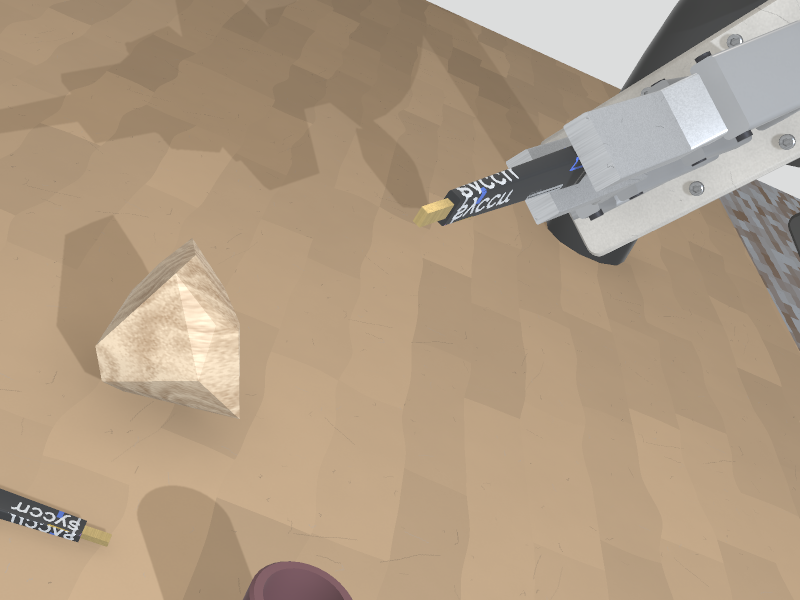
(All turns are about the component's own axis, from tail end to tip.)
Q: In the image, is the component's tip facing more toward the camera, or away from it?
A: Toward

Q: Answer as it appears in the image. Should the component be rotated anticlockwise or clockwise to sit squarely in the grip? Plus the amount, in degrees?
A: Clockwise, 21°
